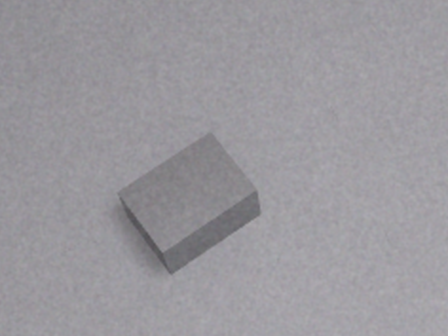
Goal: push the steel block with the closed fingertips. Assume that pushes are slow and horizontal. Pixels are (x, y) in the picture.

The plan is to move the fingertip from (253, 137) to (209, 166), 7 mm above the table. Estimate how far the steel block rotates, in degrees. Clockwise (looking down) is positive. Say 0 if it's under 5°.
-15
